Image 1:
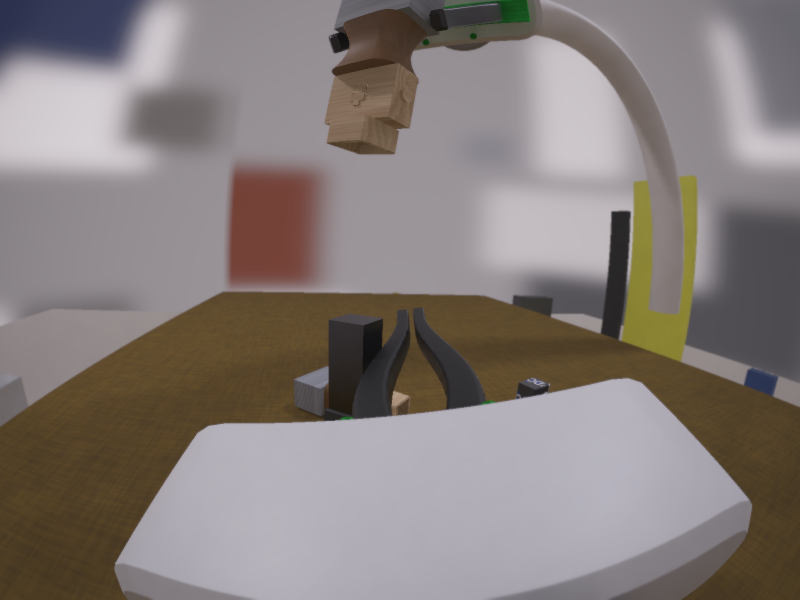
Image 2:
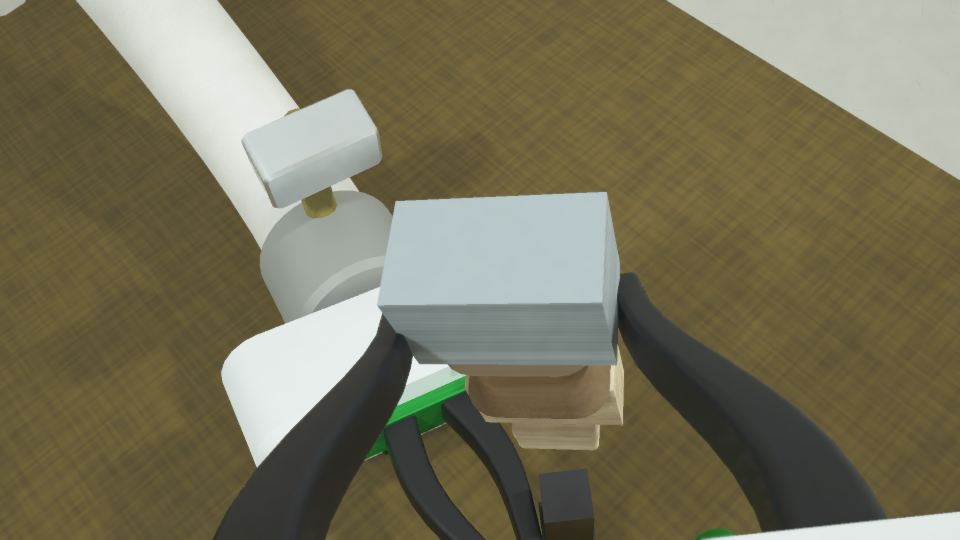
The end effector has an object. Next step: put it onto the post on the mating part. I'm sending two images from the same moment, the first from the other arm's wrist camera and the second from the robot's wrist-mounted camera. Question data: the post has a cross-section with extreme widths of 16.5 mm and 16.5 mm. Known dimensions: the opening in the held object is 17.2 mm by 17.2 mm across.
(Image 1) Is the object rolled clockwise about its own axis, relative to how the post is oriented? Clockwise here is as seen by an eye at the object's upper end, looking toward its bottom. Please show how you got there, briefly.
Across its bottom, its midline runs from (342, 149) to (380, 147)
Matched to the post, that would run from (339, 147) to (383, 149)
So it's rolled about 11° clockwise
So: Yes
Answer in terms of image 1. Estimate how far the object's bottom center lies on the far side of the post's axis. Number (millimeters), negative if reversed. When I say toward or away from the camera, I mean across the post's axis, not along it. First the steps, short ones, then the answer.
Image 1: bottom at (360, 148), post at (356, 319)
Image 2: bottom at (560, 411), post at (565, 495)
Let g be the gap along the axis, d the offset away from image 1's camera, and s the offset to the right in image 1
s ≈ -1.4 mm
In image 1 it looks 67.8 mm out along the axis: 0.98 g + 0.21 d = 67.8
In image 2 it looks 21.5 mm out along the axis: 0.27 g - 0.78 d - 0.57 s = 21.5
Solving: g = 69.7 mm, d = -2.4 mm
So: -2.4
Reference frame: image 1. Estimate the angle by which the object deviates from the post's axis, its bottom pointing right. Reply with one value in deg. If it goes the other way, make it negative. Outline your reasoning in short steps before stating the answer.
Bottom at (360, 148)
50 mm back along its center line: (381, 42)
If it were straight, that would be at (369, 45)
The difference has a component of 12.4 px right
At about 2.33 px/mm, that's 12.4 / 2.33 = 5.3 mm
Its upper end leans asin(5.3 / 50) = 6° that way, so its bottom points left
So: -6
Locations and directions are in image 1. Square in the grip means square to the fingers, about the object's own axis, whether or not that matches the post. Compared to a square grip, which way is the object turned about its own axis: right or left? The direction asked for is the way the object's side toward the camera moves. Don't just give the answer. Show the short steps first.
Across its bottom, its midline runs from (342, 149) to (380, 147)
Square in the fingers, that would run from (339, 147) to (383, 149)
So it's rolled about 11° left
So: Left
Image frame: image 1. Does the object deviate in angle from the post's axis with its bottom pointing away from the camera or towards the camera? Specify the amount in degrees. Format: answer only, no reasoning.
Away, 4 degrees
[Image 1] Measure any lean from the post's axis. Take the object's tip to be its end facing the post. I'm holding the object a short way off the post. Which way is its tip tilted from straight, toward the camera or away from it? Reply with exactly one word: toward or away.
away
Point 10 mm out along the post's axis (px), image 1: (357, 295)
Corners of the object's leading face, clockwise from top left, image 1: (324, 143), (362, 140), (396, 154), (359, 154)
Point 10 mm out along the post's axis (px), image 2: (565, 486)
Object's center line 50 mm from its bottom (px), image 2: (526, 329)
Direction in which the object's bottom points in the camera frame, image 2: [0.23, 0.49, 0.84]
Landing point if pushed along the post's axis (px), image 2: (564, 487)
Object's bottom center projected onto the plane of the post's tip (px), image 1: (352, 320)
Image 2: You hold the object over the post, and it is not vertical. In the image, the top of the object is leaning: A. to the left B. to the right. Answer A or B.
A
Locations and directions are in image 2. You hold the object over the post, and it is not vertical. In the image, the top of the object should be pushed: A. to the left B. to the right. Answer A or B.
B
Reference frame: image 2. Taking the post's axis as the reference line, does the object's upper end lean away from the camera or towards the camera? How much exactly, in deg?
0 degrees
